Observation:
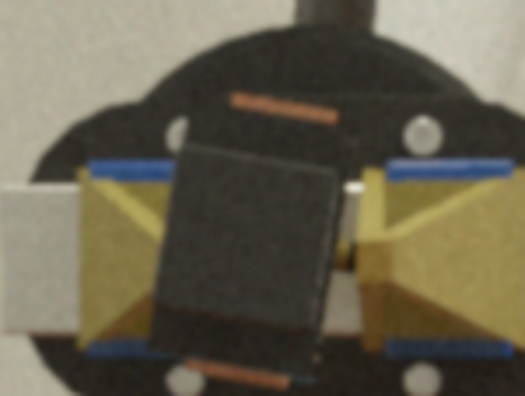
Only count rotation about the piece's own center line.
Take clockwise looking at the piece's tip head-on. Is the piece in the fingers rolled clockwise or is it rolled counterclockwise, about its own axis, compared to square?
Clockwise
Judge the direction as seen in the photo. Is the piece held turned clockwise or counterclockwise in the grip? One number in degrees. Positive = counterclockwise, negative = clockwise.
-10
